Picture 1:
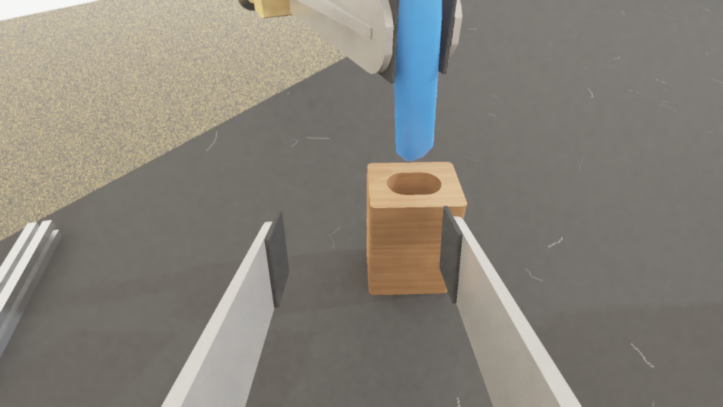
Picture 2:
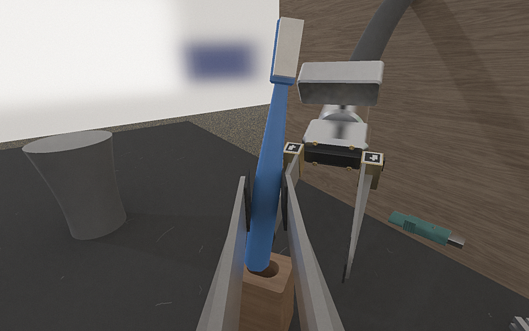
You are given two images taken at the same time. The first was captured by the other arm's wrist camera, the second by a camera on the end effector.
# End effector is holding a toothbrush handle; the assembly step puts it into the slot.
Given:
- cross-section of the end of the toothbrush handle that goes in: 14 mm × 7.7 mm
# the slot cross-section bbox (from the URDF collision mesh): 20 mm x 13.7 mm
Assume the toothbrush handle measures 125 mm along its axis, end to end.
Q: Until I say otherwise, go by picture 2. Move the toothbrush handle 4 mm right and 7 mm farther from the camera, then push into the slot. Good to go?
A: No. Swing the toothbrush handle's upper end 9.1° left and 7.1° closer to the camera, pivoting on its lower end. Roll it 22.2° clockwise, as seen from its upper end. Then make that move, and push it straight in.
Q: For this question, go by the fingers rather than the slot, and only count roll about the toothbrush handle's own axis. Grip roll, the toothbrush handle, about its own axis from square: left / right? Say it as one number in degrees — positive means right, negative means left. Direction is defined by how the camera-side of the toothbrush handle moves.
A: 0.7
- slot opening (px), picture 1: (414, 183)
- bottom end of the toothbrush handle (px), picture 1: (414, 155)
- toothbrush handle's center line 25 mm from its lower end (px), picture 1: (415, 97)
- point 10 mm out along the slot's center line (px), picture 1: (416, 160)
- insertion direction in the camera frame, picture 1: [0.00, 0.77, 0.64]
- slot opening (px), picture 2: (262, 267)
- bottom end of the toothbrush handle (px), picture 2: (255, 268)
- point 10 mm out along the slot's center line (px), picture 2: (262, 254)
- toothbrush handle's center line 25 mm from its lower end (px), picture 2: (261, 229)
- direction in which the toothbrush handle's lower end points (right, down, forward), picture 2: [-0.13, 0.95, 0.27]
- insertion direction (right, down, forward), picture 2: [0.03, 0.92, 0.40]
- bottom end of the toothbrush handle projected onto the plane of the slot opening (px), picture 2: (256, 277)
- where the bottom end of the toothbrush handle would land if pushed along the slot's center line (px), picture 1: (412, 170)
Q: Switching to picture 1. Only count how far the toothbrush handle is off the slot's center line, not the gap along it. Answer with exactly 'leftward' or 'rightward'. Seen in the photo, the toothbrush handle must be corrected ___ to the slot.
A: rightward
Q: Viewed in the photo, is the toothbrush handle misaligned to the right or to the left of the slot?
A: Left
